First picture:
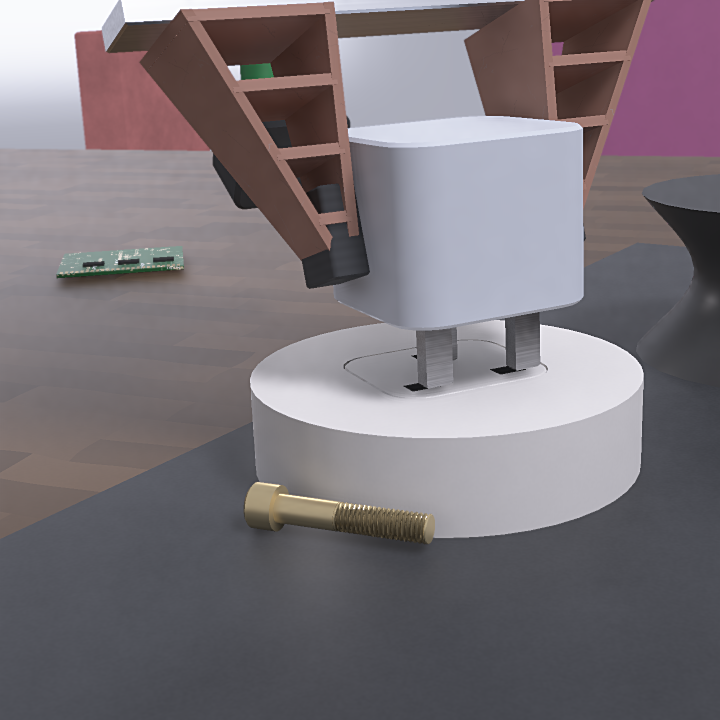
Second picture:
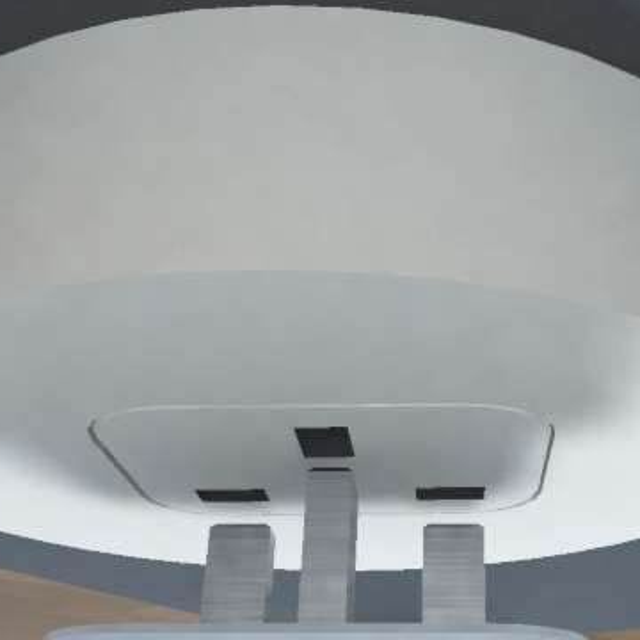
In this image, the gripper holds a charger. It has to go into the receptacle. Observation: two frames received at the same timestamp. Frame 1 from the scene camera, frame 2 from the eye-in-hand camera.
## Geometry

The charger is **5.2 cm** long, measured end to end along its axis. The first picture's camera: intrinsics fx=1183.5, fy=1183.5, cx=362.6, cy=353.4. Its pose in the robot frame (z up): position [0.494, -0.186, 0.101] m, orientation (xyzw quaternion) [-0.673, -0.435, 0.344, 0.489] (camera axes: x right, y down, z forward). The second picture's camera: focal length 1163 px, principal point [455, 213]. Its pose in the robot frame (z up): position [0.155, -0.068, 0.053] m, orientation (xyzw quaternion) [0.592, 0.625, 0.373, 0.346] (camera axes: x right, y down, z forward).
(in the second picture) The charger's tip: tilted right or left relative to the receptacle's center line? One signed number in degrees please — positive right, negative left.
1
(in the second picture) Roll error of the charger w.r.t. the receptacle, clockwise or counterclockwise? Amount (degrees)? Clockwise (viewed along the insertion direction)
0 degrees
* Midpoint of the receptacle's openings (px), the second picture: [333, 467]
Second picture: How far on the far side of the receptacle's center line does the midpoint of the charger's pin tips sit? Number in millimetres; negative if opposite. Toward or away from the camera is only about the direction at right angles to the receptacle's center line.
6
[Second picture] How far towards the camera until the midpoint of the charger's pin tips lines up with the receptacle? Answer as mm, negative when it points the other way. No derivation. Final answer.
6
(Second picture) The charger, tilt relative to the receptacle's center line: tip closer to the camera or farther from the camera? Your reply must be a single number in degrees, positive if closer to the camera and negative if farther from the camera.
-1
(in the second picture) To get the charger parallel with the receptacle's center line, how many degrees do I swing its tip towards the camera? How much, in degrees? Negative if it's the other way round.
1
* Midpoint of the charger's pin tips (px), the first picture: [458, 365]
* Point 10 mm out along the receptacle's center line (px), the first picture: [443, 324]
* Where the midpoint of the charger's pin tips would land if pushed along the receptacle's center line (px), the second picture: [341, 484]
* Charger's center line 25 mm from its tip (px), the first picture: [454, 255]
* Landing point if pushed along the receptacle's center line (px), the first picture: [458, 372]
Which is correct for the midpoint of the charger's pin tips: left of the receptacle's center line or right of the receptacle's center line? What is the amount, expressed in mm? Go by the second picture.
1 mm right
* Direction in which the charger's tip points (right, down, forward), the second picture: [0.00, -0.87, 0.50]
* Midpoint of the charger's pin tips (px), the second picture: [341, 502]
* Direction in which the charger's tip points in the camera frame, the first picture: [0.05, 0.96, 0.27]
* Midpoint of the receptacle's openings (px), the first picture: [444, 366]
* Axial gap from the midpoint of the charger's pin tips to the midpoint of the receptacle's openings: 2 mm
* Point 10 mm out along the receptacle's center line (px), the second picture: [328, 576]
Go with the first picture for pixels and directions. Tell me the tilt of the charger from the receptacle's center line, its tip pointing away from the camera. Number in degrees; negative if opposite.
-1
